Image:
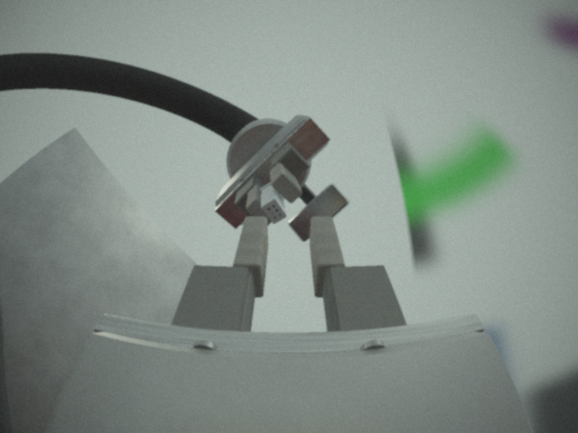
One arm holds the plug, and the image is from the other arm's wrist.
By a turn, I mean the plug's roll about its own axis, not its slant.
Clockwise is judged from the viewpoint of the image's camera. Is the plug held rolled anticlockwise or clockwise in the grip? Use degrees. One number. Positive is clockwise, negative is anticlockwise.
12.1

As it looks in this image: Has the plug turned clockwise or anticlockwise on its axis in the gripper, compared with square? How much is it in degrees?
12.1° clockwise
